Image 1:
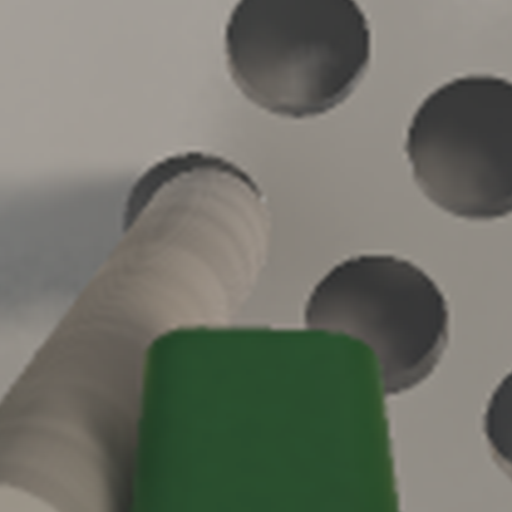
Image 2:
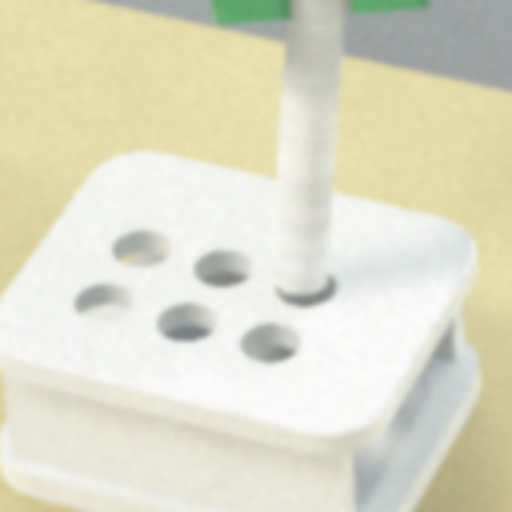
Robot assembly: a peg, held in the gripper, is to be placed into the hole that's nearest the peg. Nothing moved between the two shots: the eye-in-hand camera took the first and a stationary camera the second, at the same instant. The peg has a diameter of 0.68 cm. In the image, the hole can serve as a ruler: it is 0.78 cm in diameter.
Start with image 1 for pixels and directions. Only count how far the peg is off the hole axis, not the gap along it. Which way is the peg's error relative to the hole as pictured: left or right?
Right
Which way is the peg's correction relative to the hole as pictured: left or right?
Left
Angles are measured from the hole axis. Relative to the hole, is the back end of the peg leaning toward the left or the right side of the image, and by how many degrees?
Toward the left side, 5 degrees
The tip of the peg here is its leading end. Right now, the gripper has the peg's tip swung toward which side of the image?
Right
